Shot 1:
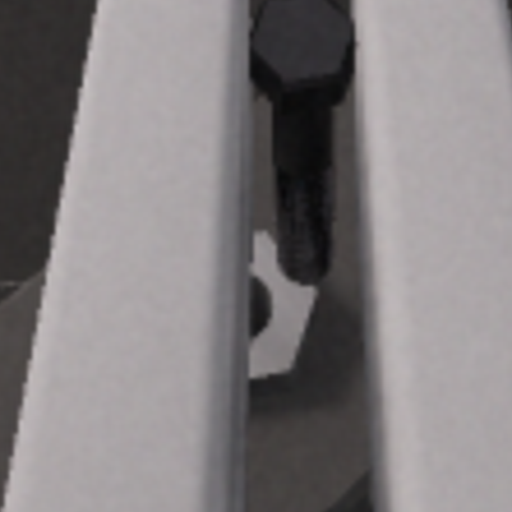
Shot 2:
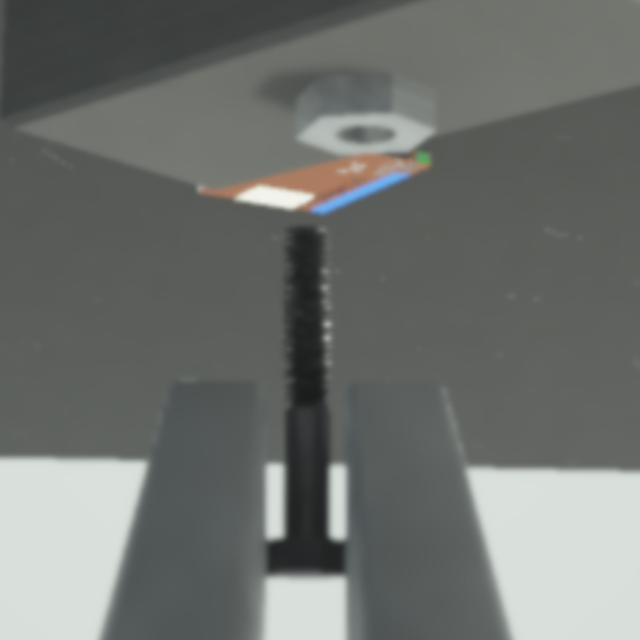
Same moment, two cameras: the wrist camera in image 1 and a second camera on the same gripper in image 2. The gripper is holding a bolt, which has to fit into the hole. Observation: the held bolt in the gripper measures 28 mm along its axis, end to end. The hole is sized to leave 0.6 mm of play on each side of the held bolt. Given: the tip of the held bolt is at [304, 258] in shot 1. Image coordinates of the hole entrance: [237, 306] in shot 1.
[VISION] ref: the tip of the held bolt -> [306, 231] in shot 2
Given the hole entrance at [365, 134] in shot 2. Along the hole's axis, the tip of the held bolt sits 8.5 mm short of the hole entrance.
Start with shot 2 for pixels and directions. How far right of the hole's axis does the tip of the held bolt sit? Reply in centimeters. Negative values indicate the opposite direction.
-0.50
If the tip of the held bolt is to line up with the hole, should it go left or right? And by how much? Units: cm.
right, 0.50 cm
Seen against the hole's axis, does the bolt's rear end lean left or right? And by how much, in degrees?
left, 0.1°
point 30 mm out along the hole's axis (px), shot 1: [221, 91]
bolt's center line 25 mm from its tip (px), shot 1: [302, 65]
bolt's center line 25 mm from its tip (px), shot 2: [306, 535]
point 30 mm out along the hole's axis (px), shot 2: [368, 492]
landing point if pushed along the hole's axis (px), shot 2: [306, 133]
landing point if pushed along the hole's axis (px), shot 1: [305, 312]
